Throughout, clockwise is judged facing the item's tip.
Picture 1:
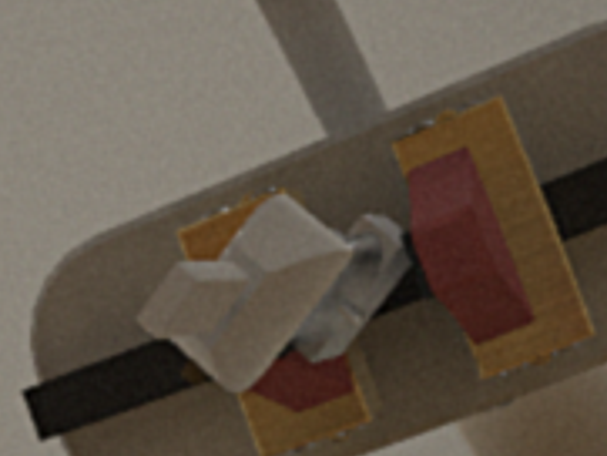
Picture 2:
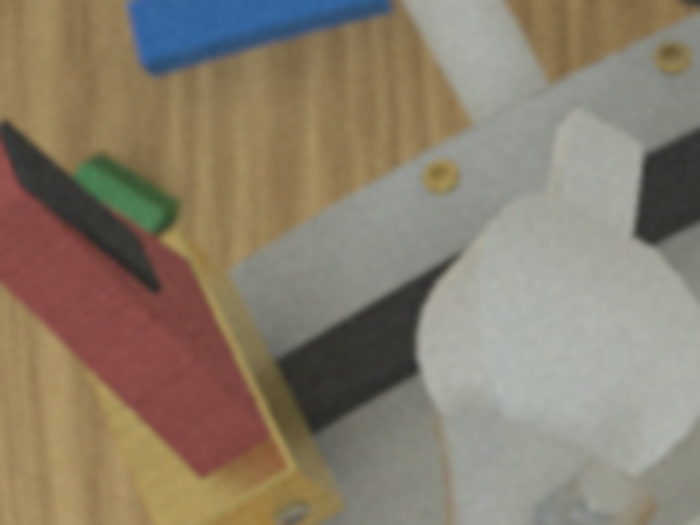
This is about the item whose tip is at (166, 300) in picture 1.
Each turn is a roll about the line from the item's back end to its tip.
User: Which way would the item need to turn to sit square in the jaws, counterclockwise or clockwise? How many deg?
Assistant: 30 degrees clockwise
